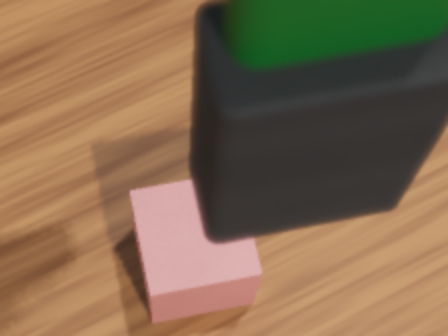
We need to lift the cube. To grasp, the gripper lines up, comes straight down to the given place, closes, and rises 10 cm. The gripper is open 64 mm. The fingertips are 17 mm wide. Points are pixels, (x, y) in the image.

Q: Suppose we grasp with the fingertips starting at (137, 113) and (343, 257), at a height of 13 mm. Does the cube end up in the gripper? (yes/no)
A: no
